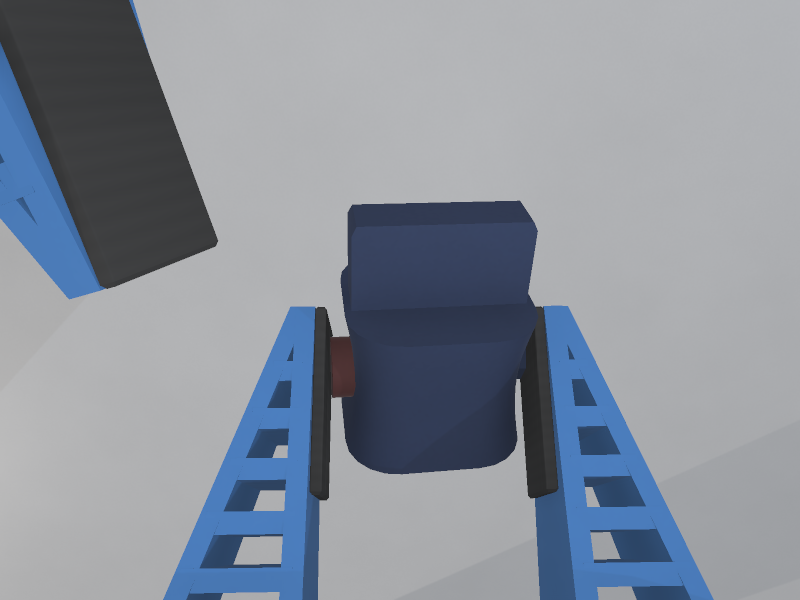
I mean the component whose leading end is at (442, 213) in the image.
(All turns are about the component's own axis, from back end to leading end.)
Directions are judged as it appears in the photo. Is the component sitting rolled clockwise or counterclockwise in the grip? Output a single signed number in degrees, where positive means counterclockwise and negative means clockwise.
7
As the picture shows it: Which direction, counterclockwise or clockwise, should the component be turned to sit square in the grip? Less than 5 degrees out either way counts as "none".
clockwise
